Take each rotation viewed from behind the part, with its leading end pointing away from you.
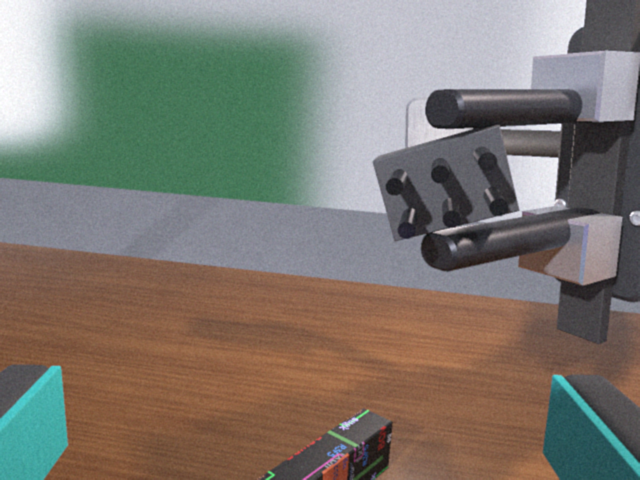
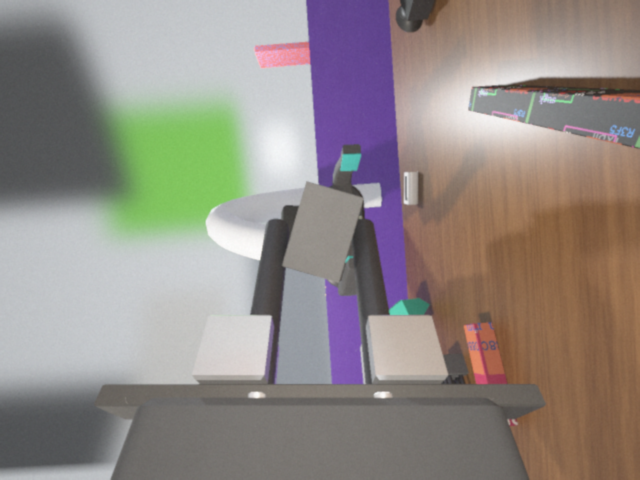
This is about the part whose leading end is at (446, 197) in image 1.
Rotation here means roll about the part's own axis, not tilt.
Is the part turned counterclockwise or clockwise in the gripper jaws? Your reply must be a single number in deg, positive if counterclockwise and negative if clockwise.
-16

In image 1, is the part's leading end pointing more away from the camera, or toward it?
Toward
